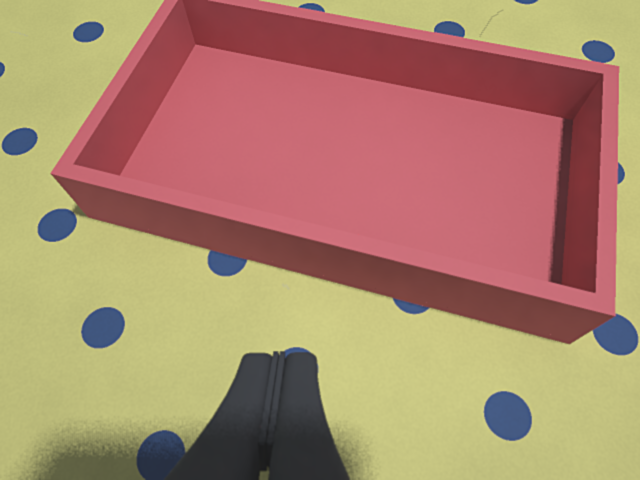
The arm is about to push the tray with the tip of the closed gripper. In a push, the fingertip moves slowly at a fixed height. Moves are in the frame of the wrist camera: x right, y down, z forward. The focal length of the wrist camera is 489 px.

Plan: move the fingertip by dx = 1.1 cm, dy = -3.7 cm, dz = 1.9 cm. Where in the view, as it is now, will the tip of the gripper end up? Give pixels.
[327, 195]

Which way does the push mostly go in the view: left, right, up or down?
up

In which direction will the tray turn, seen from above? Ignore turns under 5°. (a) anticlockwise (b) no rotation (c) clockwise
b

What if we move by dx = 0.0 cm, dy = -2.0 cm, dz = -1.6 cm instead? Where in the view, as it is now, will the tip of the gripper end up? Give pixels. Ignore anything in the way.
[272, 272]

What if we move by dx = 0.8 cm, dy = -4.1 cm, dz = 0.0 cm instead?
[319, 171]

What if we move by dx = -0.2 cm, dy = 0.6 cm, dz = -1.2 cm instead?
[261, 413]

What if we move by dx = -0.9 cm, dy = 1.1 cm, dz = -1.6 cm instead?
[221, 444]
